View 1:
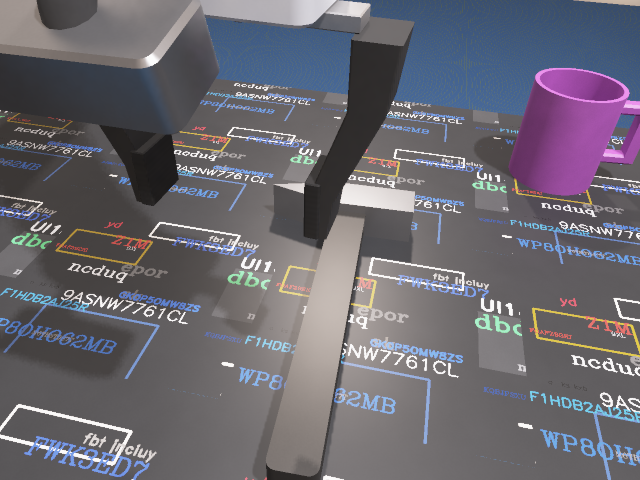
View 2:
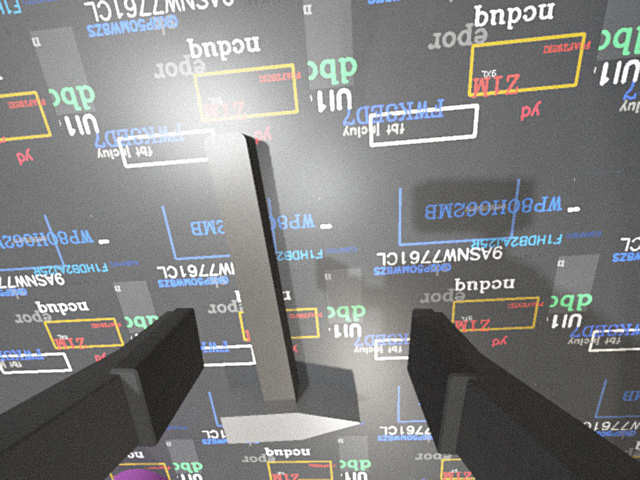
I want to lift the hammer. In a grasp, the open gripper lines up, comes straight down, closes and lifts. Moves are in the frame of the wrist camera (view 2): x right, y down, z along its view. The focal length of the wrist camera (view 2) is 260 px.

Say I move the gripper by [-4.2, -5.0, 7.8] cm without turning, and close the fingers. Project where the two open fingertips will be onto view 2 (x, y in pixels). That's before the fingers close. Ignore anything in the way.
[190, 215] and [300, 214]

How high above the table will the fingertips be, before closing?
1.4 cm

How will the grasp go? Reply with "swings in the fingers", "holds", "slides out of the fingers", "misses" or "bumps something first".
swings in the fingers

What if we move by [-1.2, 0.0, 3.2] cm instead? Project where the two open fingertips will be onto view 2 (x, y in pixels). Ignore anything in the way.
[206, 313] and [360, 313]

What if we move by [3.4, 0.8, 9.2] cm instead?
[309, 300] and [412, 300]

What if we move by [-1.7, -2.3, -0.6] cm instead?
[140, 275] and [360, 274]

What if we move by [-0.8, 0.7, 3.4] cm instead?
[215, 325] and [366, 326]
